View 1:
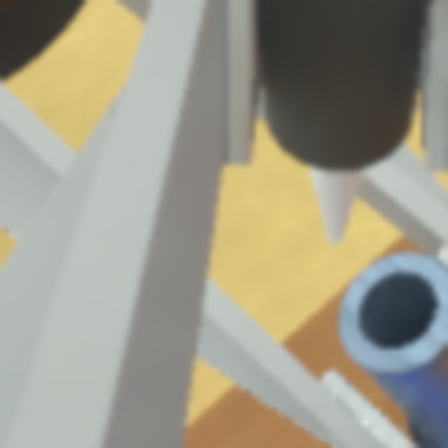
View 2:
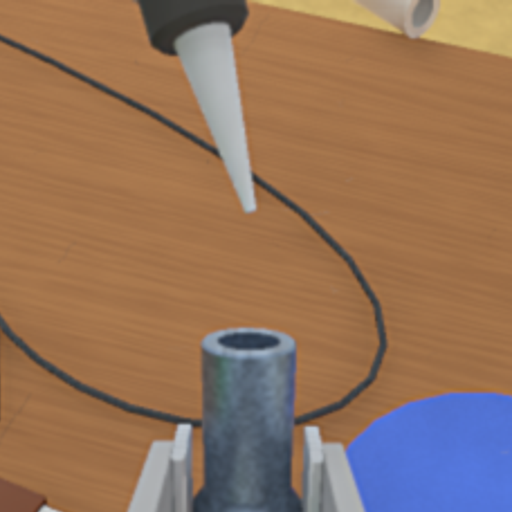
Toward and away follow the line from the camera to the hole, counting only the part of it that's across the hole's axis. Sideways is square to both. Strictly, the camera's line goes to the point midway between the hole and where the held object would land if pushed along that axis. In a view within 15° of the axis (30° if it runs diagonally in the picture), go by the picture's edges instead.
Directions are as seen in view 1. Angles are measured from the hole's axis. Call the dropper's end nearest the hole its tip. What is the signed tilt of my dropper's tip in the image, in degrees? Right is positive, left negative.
-19°
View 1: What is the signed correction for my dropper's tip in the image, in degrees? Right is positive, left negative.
19°
